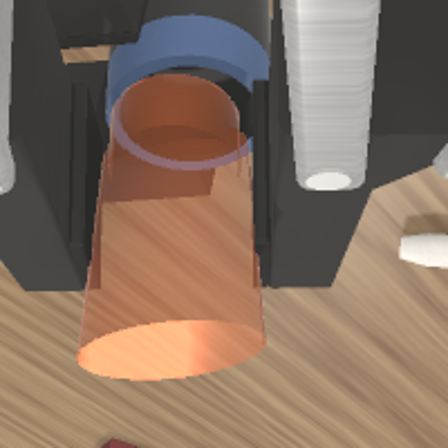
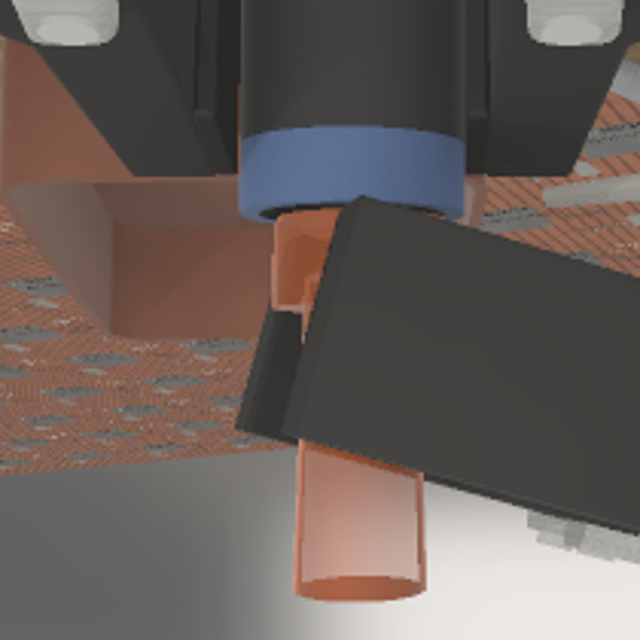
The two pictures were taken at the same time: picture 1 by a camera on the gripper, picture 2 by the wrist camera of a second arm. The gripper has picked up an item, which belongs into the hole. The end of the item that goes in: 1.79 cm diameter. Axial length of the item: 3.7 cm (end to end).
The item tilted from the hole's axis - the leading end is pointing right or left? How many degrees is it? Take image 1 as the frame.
0 deg
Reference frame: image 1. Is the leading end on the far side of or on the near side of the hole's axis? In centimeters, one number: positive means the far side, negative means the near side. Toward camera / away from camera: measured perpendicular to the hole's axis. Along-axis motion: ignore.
-0.04
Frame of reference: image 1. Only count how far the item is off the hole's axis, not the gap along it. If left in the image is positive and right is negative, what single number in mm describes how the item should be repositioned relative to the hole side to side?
-1.9 mm
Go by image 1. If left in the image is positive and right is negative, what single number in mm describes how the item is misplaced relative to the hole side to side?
+1.9 mm
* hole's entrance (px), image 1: (189, 116)
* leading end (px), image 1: (175, 117)
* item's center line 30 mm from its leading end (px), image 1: (171, 300)
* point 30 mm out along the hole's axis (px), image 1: (186, 298)
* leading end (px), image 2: (361, 219)
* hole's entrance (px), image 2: (352, 215)
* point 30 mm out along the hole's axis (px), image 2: (352, 507)
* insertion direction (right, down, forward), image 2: [0.00, -1.00, 0.06]
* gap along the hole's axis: 0.06 cm
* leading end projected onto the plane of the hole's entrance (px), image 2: (361, 213)
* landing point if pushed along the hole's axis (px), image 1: (175, 114)
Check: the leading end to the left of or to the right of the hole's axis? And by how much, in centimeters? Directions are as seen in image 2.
right, 0.09 cm
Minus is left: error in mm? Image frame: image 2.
0.9 mm
